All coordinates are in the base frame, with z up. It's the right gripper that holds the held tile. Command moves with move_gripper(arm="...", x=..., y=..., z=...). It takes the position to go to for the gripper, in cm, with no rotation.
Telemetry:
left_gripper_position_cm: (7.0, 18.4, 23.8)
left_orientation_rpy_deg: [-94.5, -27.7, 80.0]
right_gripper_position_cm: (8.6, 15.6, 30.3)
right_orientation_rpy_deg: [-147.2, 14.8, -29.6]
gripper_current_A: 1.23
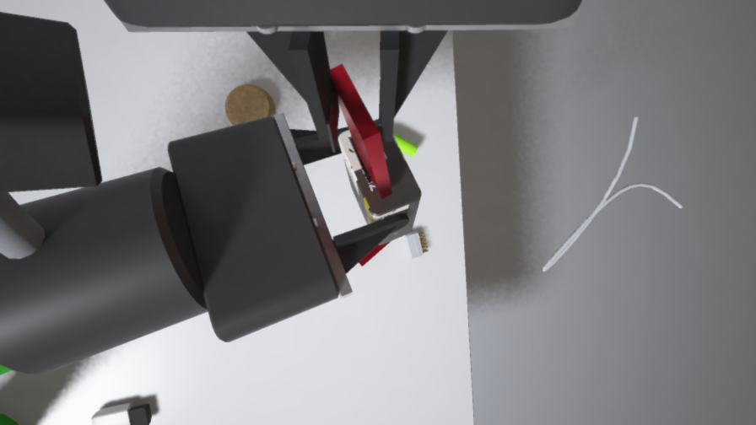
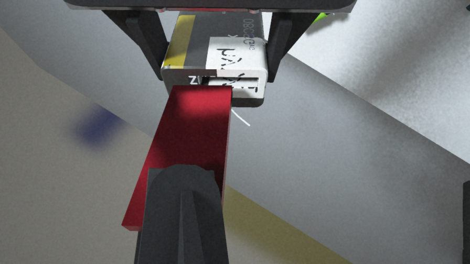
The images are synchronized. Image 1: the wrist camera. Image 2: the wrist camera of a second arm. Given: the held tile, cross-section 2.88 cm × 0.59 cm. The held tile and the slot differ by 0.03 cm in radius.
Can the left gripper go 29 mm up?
move_gripper(arm="left", x=7.0, y=18.4, z=26.7)
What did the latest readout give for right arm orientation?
[-147.2, 14.8, -29.6]
